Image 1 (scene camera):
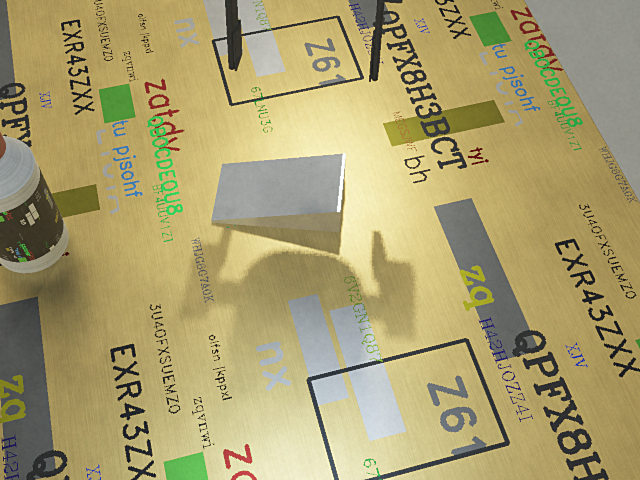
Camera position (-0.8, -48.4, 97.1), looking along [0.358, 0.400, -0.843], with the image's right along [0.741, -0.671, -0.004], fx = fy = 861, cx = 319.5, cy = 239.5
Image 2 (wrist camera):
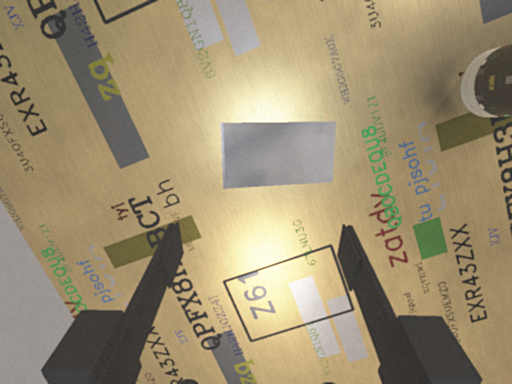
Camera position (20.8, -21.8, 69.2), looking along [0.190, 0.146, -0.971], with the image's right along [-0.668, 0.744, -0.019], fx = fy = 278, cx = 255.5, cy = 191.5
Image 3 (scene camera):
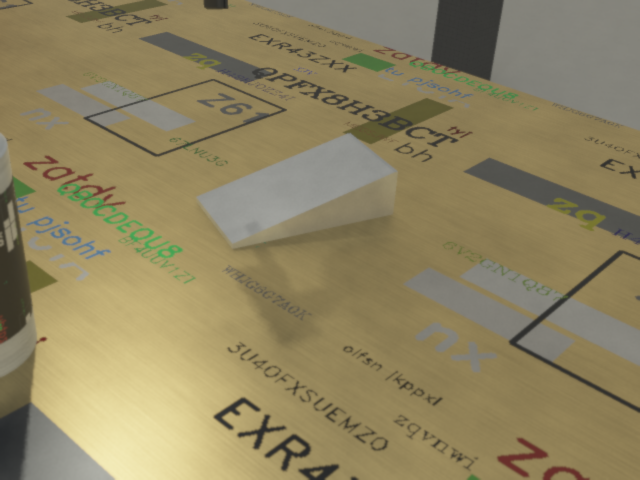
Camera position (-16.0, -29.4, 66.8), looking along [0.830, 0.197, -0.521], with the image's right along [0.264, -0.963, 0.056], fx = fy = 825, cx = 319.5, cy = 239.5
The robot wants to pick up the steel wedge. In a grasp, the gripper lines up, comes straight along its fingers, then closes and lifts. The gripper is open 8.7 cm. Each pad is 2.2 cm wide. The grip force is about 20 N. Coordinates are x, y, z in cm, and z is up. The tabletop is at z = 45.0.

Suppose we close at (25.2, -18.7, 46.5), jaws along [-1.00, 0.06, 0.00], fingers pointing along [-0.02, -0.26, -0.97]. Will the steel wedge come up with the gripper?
No.
